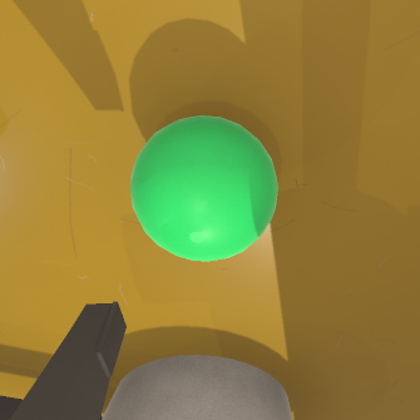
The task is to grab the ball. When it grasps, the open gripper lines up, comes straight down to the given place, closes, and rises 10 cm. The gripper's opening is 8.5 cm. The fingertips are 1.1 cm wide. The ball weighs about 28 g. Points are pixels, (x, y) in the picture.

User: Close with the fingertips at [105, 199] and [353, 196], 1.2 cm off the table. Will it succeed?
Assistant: Yes
